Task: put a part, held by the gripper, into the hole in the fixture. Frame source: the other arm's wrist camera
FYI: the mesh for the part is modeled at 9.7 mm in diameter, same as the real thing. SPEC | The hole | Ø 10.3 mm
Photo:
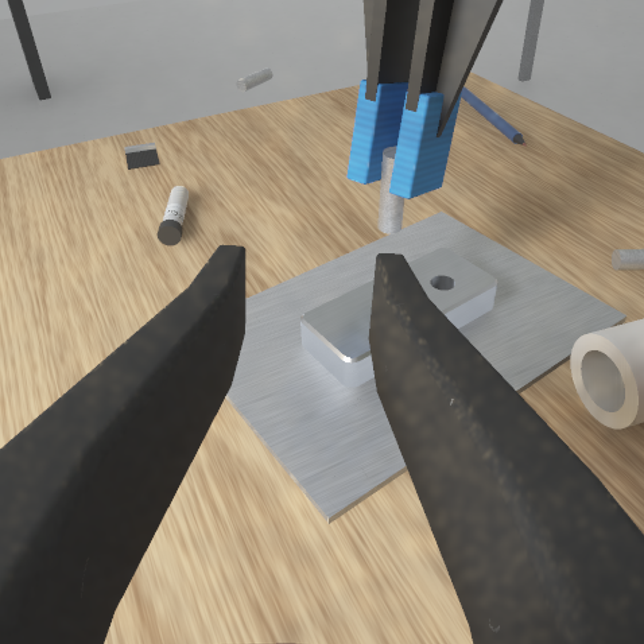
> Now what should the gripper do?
Tilt the part's back end 2 degrees to the left and 3 degrees away from the viewer, pivoting on its tip. Shift the part 23.3 mm to the right and 3.9 mm toward the viewer. Then slide it straight in.
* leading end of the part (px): (389, 226)
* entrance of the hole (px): (442, 282)
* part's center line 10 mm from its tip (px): (391, 205)
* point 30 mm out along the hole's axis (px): (449, 221)
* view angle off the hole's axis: 53 degrees
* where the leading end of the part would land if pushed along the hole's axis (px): (387, 273)
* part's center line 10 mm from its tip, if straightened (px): (390, 205)
